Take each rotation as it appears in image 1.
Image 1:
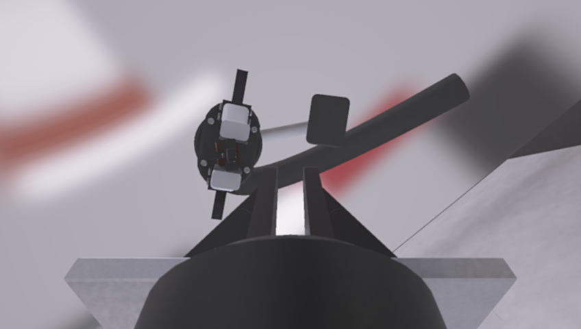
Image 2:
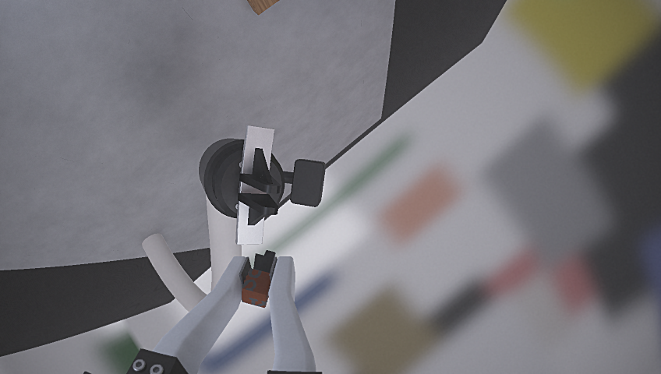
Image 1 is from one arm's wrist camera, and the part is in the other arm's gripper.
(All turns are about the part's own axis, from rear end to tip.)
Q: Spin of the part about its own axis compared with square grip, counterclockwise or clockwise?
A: counterclockwise
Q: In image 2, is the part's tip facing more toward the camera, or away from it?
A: away
